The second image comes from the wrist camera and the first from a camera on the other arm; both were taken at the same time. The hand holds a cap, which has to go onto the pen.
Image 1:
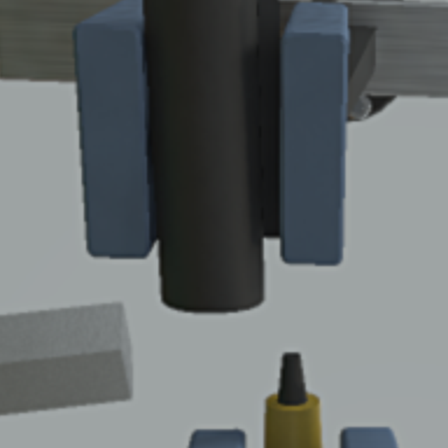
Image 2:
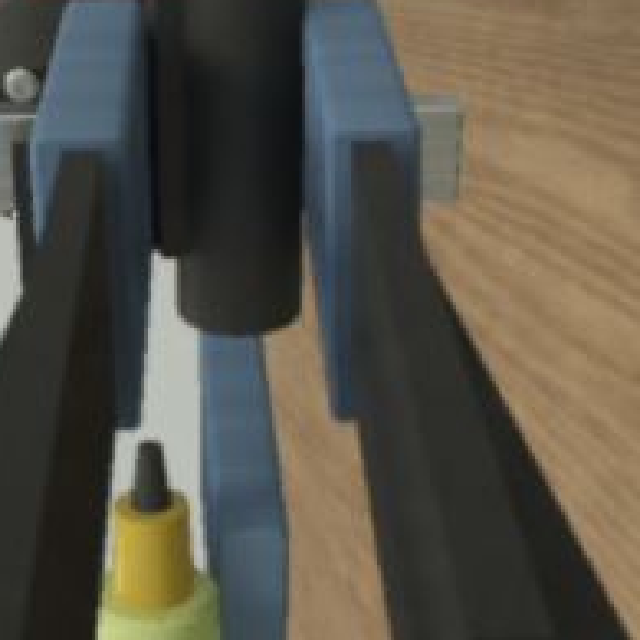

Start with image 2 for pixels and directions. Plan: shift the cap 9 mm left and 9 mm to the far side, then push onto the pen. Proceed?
No. That move goes the wrong way. Tilt the cap's back end 3° to the far side, pivoting on its leading end. Move the cap 9 mm left and 9 mm to the near side. Then push it straight on.
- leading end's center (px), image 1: (213, 301)
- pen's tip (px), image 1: (291, 354)
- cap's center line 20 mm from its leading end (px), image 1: (205, 125)
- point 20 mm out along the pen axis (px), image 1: (288, 197)
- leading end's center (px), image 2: (239, 310)
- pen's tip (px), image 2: (149, 445)
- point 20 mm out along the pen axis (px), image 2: (145, 248)
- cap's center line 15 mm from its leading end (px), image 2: (239, 167)
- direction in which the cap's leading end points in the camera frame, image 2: [-0.02, 0.91, 0.40]
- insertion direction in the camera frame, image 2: [-0.02, 0.93, 0.36]
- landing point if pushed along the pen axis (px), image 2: (240, 400)
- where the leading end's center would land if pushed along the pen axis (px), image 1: (217, 379)
